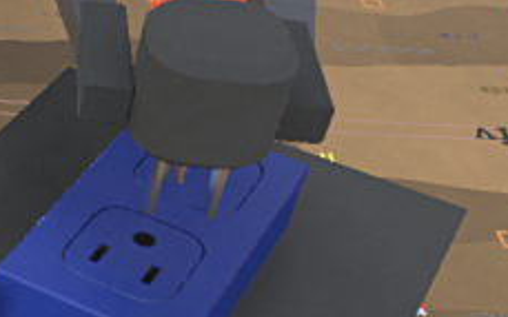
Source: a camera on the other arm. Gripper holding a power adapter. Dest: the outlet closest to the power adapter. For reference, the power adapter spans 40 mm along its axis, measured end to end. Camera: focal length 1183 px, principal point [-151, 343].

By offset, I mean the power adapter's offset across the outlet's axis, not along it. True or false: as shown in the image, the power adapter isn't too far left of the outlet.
True

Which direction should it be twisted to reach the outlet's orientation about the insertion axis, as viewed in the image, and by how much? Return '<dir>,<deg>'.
clockwise,27
